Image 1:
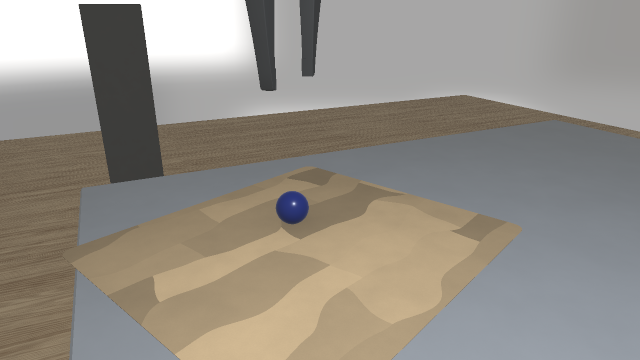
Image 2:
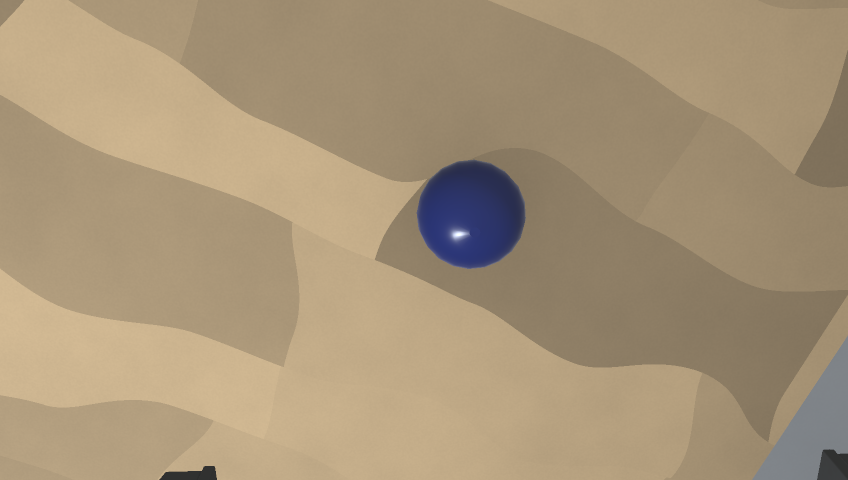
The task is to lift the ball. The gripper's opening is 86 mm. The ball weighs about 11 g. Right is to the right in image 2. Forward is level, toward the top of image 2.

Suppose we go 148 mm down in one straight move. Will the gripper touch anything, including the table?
Yes
